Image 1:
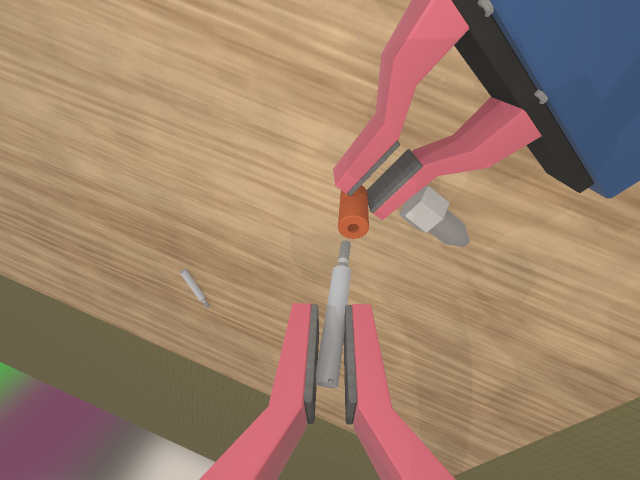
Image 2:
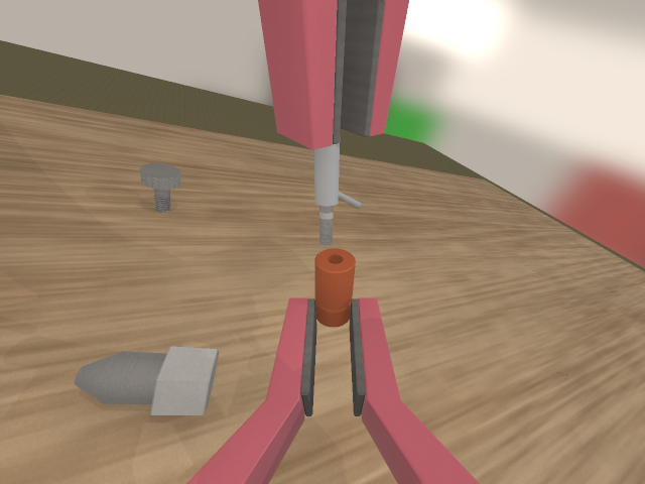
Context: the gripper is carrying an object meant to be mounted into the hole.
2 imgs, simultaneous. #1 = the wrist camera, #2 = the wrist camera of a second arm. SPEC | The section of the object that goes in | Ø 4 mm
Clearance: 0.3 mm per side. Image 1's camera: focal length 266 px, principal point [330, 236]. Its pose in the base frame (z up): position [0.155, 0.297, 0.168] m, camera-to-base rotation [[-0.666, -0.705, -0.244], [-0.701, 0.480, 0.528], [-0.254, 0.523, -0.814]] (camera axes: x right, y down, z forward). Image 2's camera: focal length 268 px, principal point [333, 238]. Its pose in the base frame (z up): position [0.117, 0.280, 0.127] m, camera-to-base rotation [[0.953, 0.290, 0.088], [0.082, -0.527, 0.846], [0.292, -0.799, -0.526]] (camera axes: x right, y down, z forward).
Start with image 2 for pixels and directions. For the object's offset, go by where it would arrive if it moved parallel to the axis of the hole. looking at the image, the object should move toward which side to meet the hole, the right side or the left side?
the right side
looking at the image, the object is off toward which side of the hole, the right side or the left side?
the left side
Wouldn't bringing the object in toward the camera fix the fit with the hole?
Yes
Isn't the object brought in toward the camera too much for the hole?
No
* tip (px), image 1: [345, 243]
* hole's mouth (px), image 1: [353, 228]
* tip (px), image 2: [326, 242]
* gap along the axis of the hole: 1 mm
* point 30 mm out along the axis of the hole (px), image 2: [339, 155]
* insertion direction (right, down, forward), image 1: [0.07, -0.69, 0.72]
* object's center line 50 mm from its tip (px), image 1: [326, 380]
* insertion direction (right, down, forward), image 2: [-0.03, 0.85, 0.53]
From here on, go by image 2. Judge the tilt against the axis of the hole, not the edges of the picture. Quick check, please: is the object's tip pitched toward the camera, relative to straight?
Yes
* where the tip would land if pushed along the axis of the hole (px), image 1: [345, 241]
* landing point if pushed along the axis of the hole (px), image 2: [326, 244]
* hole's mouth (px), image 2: [335, 259]
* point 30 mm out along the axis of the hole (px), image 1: [352, 294]
